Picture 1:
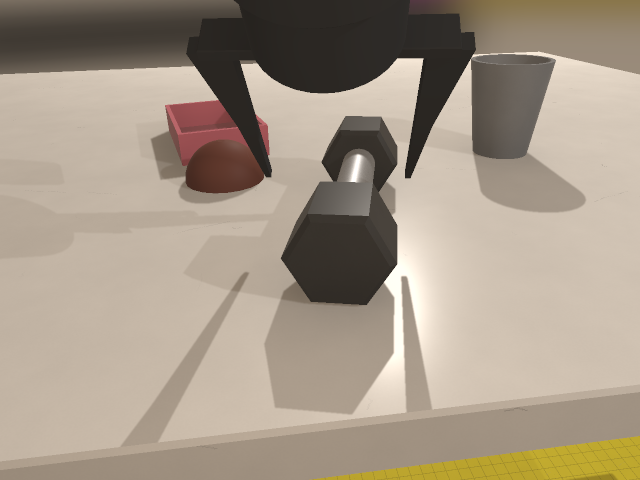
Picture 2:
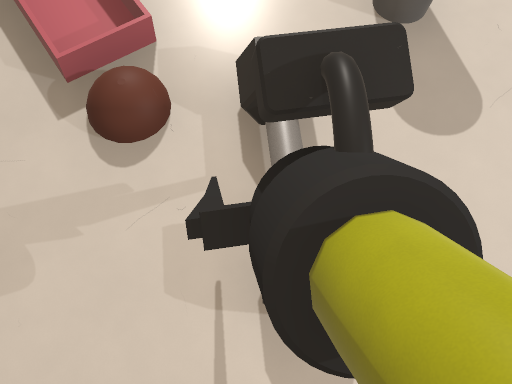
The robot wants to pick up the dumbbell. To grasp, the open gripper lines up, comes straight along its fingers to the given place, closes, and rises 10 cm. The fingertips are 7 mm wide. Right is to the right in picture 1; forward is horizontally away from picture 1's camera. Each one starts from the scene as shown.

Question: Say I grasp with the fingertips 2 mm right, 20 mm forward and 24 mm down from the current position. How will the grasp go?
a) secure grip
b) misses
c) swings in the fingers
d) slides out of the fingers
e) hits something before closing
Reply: a

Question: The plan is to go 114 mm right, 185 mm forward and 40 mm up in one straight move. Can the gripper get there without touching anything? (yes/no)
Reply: no

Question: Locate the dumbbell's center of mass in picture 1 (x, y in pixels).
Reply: (353, 188)

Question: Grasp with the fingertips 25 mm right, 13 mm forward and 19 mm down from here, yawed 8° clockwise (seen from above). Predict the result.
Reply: It's held firmly, and lifts cleanly.

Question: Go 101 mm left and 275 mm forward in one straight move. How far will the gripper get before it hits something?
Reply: About 67 mm
